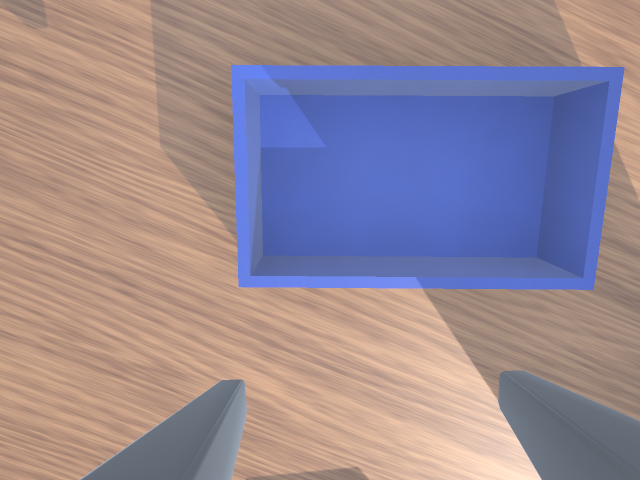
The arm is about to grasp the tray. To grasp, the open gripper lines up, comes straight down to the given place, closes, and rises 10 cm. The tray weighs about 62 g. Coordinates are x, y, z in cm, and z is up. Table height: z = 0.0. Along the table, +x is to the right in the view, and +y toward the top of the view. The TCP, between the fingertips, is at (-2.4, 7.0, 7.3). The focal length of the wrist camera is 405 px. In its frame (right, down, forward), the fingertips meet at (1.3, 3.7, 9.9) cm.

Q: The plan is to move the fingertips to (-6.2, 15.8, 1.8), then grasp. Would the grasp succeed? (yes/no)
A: no

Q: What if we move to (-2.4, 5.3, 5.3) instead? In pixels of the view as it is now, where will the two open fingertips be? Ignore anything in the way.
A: (259, 409) and (466, 402)

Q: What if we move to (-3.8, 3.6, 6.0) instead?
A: (212, 472) and (423, 466)

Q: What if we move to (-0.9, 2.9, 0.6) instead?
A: (313, 394) and (459, 389)

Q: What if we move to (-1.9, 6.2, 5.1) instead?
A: (278, 379) and (484, 372)
